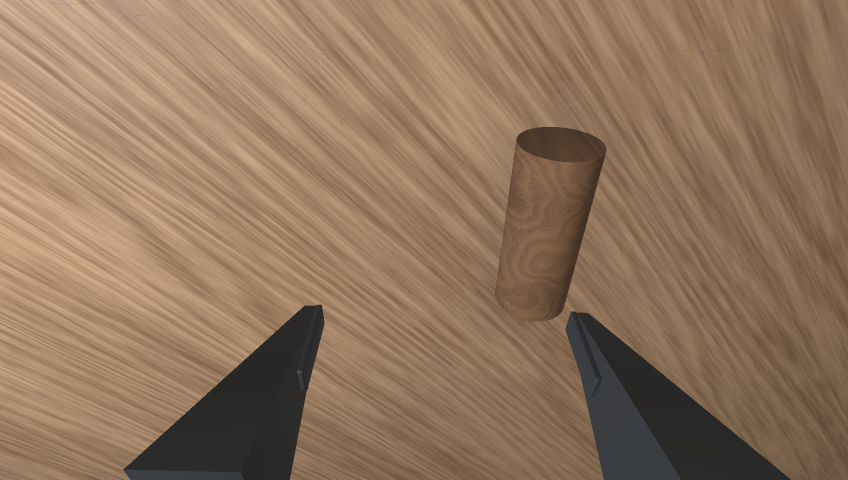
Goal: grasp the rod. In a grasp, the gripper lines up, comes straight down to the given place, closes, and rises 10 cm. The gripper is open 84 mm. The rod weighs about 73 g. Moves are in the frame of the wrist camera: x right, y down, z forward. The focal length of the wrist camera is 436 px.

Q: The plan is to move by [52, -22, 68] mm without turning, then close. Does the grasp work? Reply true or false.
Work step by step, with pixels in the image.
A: Open fingertips: [459, 246] and [626, 251]
Their height above the table: 35 mm
Way in: clear.
The fingers overlap it by 6 mm from their tips.
They meet a corner or a slope.
That's too steep for friction to hold.
Answer: false

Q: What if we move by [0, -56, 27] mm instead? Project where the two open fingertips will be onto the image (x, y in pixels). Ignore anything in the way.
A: [339, 164] and [545, 170]

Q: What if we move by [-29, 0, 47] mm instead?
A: [284, 296] and [470, 300]

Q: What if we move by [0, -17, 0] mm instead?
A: [323, 263] and [567, 269]

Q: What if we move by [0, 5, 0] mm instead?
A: [323, 328] and [567, 334]
